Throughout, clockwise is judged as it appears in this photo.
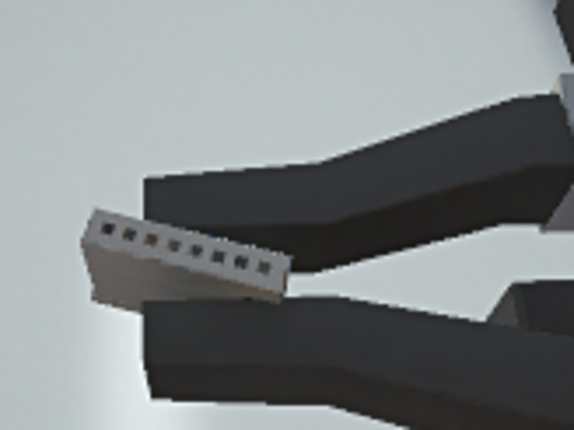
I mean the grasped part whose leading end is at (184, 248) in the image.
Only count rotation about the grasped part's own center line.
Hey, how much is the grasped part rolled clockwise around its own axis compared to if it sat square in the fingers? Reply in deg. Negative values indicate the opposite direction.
18
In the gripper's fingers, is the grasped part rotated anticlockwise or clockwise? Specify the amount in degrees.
Clockwise, 18 degrees
